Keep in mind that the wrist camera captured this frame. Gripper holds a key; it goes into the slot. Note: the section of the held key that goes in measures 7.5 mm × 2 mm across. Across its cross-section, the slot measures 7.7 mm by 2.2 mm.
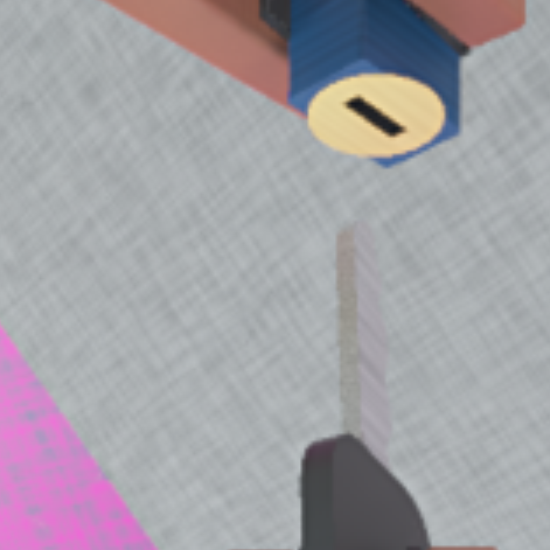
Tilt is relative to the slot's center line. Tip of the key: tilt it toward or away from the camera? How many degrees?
Toward, 6°
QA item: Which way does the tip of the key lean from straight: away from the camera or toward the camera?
The tip leans 6° away from the camera.
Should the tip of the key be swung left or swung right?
It should be swung right.
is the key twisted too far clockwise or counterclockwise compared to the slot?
clockwise
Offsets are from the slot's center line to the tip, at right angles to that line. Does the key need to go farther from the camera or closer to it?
Closer to the camera, by 3 mm.
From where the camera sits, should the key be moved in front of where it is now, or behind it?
in front
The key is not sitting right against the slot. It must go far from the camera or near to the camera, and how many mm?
Near to the camera, by 3 mm.
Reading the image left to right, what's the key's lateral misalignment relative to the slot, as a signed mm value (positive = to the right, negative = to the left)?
-1 mm
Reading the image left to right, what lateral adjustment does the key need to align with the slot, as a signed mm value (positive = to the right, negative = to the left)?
+1 mm
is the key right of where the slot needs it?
no
